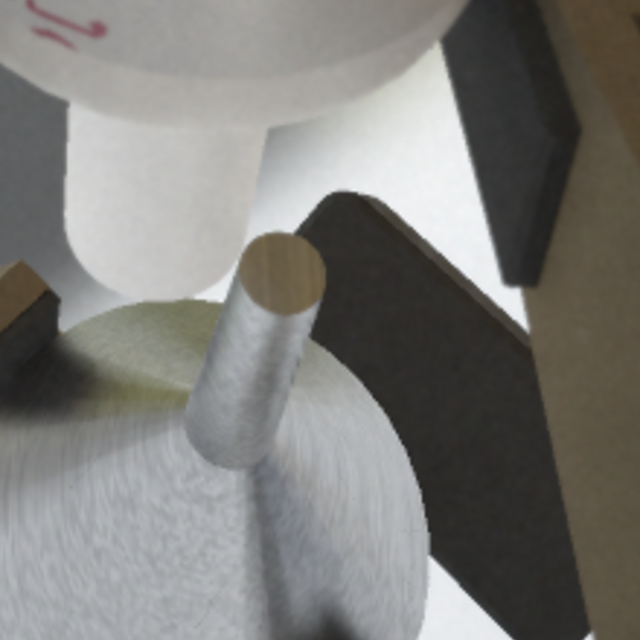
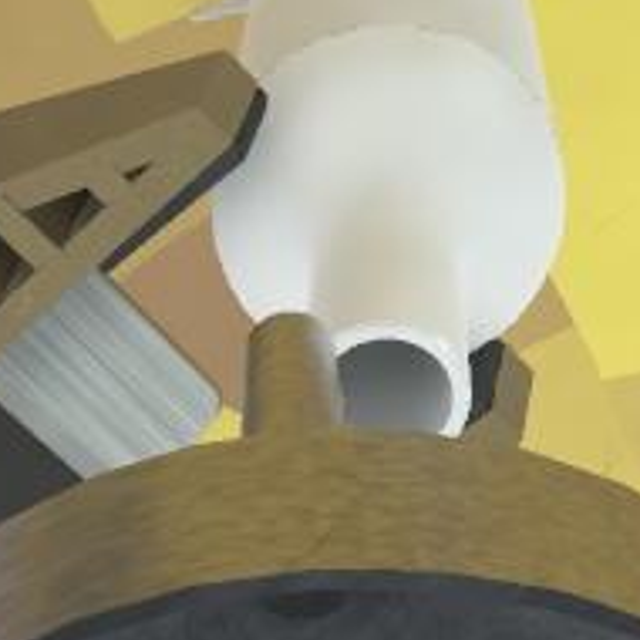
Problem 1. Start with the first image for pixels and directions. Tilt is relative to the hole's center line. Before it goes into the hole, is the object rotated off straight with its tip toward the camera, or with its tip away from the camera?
It's rotated with its tip toward the camera.
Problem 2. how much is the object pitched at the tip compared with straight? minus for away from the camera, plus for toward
+3.8°
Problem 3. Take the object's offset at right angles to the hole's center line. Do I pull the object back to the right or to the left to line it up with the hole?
left
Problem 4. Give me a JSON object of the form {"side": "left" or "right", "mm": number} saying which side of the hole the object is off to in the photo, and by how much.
{"side": "right", "mm": 9}
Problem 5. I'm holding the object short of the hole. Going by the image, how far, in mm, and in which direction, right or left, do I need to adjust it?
9 mm, left
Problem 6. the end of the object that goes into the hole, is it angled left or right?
right
